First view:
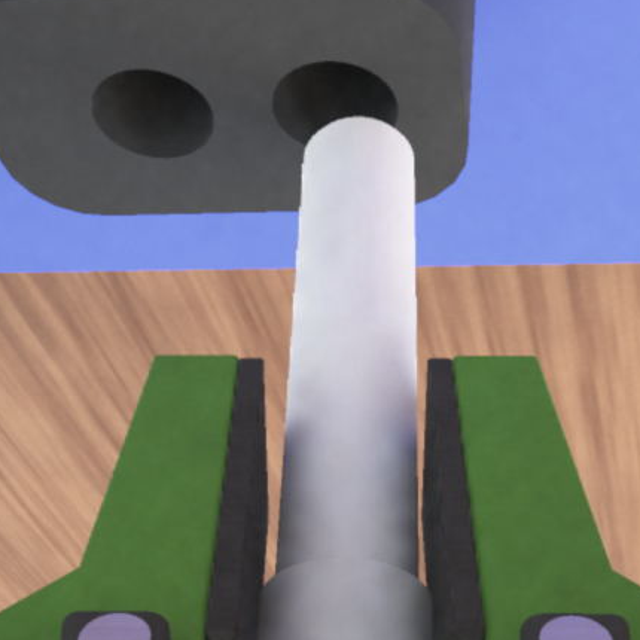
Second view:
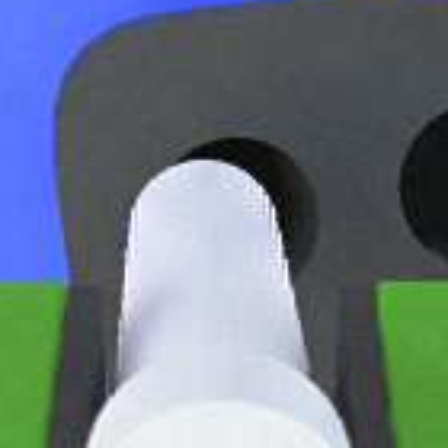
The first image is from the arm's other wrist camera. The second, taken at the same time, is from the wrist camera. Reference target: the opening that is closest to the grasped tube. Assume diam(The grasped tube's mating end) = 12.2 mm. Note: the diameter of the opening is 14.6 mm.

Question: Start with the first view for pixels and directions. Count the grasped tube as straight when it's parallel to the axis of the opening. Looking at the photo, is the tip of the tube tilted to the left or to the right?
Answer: To the left.
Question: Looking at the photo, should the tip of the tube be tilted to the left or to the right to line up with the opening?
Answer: To the right.
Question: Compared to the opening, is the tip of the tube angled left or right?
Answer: Left.
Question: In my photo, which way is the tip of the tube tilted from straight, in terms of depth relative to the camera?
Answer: Away from the camera
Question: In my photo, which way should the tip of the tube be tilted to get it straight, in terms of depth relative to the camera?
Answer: Toward the camera
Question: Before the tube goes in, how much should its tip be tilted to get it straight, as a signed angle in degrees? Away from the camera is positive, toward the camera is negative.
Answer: -6°
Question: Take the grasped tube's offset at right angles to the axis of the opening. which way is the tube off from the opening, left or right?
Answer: right
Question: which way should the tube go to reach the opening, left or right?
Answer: left
